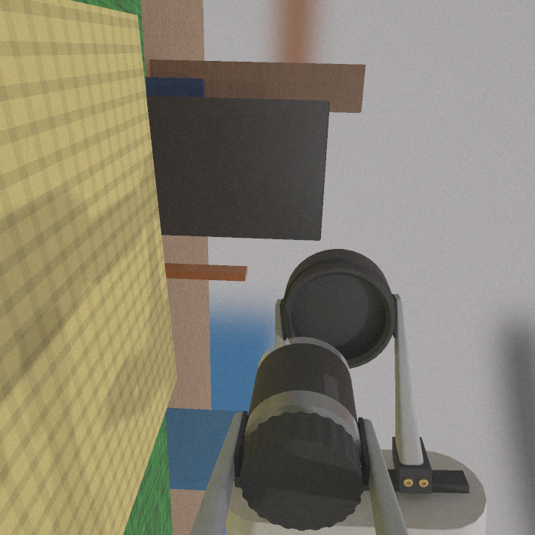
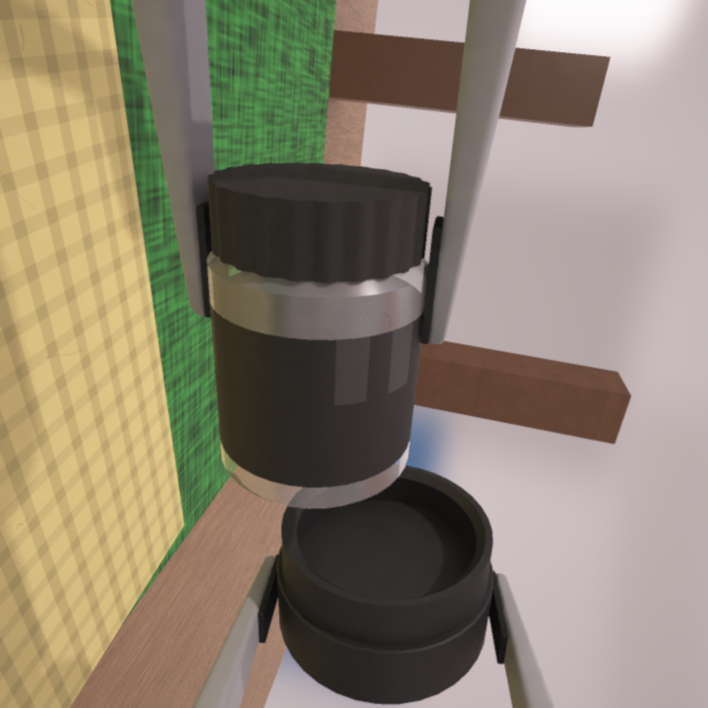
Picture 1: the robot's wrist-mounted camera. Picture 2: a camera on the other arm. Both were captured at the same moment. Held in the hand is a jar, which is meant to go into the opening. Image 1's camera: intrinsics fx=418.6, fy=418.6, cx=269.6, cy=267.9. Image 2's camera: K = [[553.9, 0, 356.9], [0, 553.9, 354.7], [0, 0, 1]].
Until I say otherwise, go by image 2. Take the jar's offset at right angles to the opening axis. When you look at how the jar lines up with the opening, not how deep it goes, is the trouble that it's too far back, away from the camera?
No
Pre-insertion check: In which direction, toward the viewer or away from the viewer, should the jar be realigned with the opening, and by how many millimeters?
Away from the viewer, 10.6 mm
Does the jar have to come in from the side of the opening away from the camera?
No
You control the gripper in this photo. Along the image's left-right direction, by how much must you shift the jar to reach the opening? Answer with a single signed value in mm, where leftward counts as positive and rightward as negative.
-17.0 mm
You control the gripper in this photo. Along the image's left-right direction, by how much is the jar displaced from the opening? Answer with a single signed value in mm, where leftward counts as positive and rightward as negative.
+17.0 mm
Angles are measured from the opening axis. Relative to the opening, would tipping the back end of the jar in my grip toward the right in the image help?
No
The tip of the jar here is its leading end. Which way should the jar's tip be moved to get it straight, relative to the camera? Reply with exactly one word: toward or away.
toward
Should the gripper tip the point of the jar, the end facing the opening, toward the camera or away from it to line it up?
Toward the camera
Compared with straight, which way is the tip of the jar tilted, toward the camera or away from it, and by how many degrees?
Away from the camera, 4°
